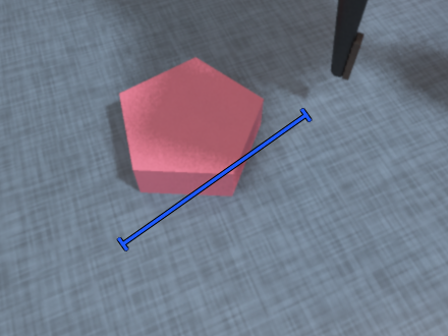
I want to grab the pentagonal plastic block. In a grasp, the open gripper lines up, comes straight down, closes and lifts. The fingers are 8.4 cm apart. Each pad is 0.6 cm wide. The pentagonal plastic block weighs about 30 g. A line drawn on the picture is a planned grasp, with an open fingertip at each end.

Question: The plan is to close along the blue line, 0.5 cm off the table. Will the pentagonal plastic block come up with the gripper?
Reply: No.
